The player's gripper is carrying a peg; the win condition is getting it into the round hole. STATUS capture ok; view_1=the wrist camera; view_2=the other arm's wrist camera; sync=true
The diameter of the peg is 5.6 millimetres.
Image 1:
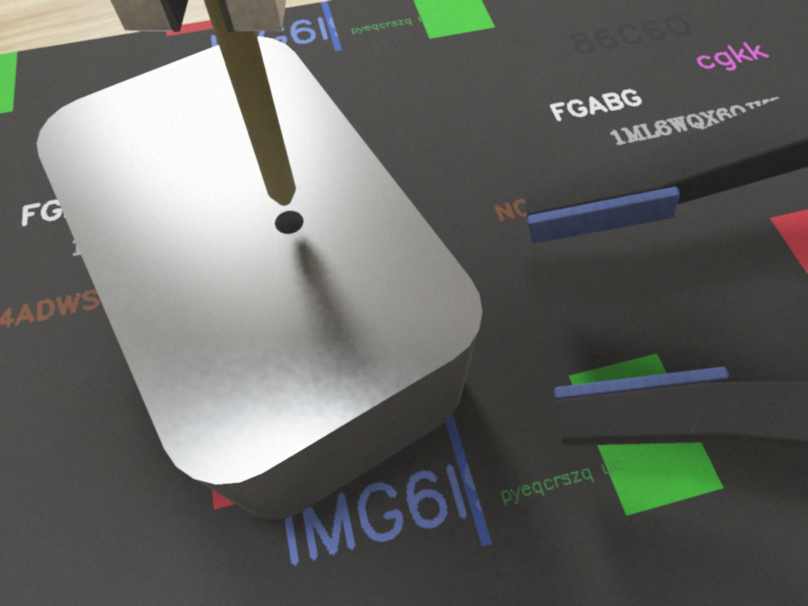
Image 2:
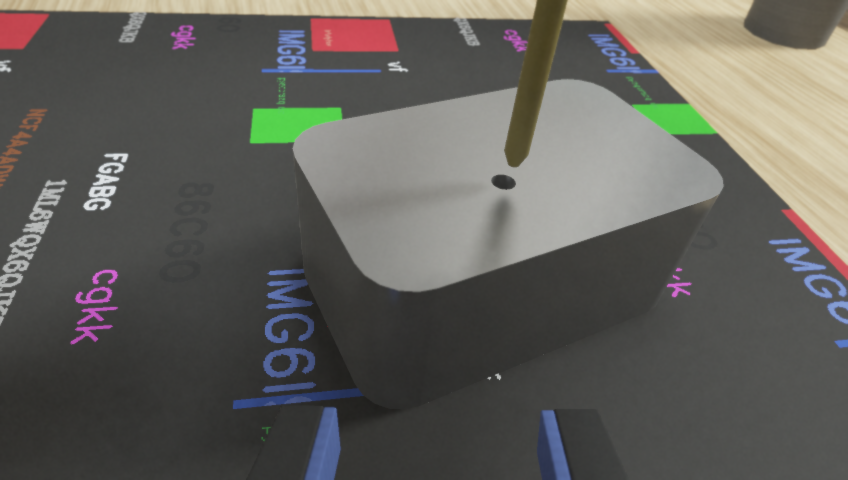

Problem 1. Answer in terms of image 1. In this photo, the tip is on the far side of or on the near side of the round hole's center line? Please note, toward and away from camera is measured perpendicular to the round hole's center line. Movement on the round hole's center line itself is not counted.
Far side

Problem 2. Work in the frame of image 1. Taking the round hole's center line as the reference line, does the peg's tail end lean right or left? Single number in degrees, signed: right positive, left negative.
0
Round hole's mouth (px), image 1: (289, 222)
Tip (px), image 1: (284, 200)
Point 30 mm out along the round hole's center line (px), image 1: (255, 108)
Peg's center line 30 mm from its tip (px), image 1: (248, 74)
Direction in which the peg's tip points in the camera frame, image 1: [0.00, 0.47, 0.88]
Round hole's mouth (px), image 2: (503, 181)
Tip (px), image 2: (513, 163)
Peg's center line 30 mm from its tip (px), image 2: (543, 36)
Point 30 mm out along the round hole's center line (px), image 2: (530, 61)
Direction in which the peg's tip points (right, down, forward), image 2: [-0.08, 0.73, 0.68]
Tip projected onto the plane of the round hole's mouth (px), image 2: (509, 182)
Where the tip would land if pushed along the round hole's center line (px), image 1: (289, 216)

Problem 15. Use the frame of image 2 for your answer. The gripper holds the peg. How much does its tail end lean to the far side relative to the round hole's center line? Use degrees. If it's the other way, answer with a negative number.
0

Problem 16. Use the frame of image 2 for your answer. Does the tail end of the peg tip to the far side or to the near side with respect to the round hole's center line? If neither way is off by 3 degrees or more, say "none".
none
